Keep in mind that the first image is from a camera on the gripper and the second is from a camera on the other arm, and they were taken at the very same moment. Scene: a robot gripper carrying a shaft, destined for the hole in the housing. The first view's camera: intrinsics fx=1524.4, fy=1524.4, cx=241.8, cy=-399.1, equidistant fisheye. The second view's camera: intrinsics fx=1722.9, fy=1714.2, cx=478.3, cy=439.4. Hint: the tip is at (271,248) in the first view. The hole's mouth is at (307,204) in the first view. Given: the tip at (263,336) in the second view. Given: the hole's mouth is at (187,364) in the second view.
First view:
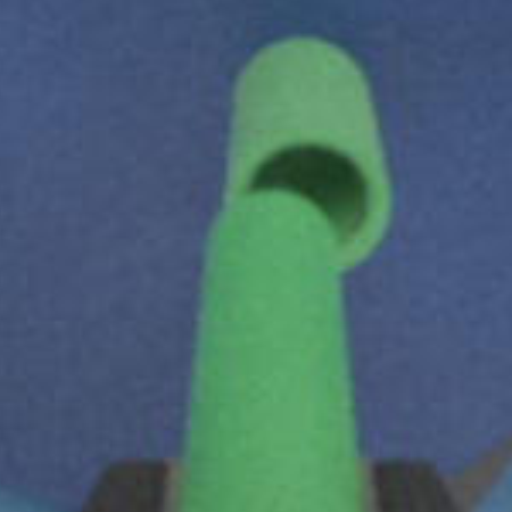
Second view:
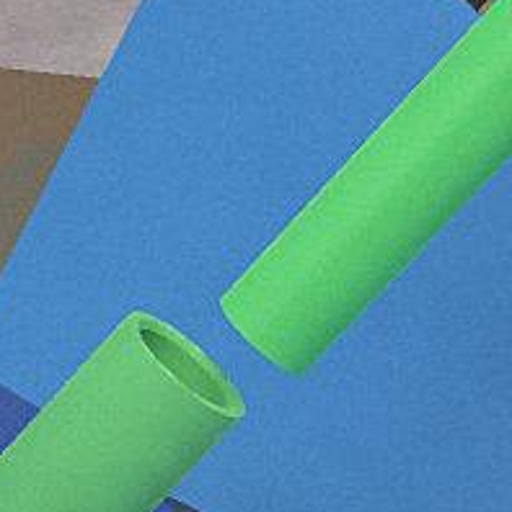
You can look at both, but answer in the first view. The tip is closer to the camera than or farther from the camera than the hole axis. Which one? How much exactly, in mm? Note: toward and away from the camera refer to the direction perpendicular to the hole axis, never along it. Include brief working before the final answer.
The first view: tip at (271,248), hole at (307,204)
The second view: tip at (263,336), hole at (187,364)
Let g be the gap along the axis, d the offset away from the first view's camera, and s the offset to the right in the first view
s ≈ -4.6 mm
In the first view it looks 5.2 mm out along the axis: 0.37 g + 0.93 d + 0.03 s = 5.2
In the second view it looks 9.7 mm out along the axis: 0.96 g + 0.25 d + 0.09 s = 9.7
Solving: g = 10.1 mm, d = 1.7 mm
=> farther, 1.7 mm
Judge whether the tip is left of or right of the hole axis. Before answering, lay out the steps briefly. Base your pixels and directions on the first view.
Tip at (271,248), hole at (307,204)
Gap along the axis ≈ 10.0 mm
Pushed straight in, it lands at (271,218)
Its miss has a component of 36.8 px left
Scale that way ≈ 7.94 px/mm
Offset = 36.8 / 7.94 = 4.6 mm
=> left
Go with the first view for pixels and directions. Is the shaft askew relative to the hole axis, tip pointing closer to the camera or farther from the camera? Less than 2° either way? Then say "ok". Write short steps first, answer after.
Tip at (271,248)
50 mm back along its center line: (270,457)
If it were straight, that would be at (270,457)
The difference has a component of 0.0 px closer to the camera
At about 9.11 px/mm, that's 0.0 / 9.11 = 0.0 mm
Its back end leans asin(0.0 / 50) = 0° that way
=> ok
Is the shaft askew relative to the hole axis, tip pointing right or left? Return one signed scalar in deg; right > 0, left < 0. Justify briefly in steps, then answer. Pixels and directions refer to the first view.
Tip at (271,248)
50 mm back along its center line: (270,457)
If it were straight, that would be at (270,457)
The difference has a component of 0.0 px left
At about 11.19 px/mm, that's 0.0 / 11.19 = 0.0 mm
Its back end leans asin(0.0 / 50) = 0° that way
=> 0
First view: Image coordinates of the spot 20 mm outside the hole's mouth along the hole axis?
(311,267)
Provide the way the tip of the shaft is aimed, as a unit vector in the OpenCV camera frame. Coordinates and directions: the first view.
[0.02, 0.02, 1.00]
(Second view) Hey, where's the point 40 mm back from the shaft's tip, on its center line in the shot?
(463,121)
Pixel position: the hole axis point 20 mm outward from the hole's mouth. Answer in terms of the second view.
(284,259)
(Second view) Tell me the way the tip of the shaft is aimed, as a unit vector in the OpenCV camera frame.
[-0.69, 0.70, 0.19]
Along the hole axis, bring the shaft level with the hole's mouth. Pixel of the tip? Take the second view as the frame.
(214,388)
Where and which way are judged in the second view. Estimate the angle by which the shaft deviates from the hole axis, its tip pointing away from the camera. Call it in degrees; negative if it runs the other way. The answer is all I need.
0
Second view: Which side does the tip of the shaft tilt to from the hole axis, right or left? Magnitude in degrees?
0°
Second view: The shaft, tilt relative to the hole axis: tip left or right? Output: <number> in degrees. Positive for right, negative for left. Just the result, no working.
0
